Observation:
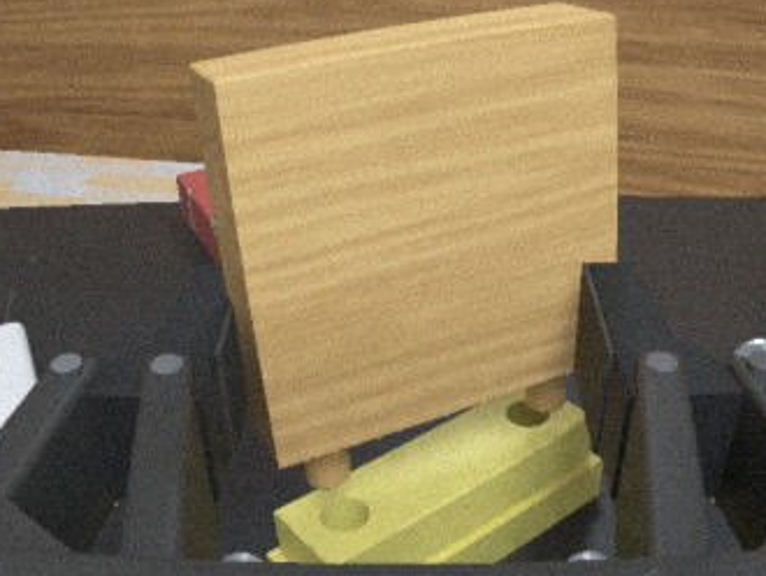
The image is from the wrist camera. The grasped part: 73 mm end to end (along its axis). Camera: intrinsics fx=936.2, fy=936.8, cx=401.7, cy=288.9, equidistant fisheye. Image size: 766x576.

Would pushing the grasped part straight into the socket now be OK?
Not yet. Tilt the grasped part's top 2 degrees right and 3 degrees closer to the camera, pivoting on its lower end. Twist it 13 degrees counterclockwise, as seen from its top. Then slide it straight in.
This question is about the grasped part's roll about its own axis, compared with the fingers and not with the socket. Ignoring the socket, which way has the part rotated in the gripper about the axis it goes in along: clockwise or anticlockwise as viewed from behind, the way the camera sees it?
anticlockwise
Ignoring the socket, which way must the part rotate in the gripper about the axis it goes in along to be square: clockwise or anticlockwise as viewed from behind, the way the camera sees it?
clockwise
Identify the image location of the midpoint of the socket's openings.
x=442, y=461
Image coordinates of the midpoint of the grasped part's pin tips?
x=441, y=438
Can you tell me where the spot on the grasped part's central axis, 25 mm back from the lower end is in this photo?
x=432, y=316
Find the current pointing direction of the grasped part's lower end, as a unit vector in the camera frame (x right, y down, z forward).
[0.08, 0.89, 0.44]
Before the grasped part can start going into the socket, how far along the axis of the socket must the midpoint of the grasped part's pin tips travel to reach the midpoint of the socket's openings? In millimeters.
5.4 mm
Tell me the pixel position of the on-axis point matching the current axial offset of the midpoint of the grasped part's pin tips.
x=441, y=438
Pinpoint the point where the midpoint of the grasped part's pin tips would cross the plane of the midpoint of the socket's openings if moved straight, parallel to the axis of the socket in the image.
x=442, y=461
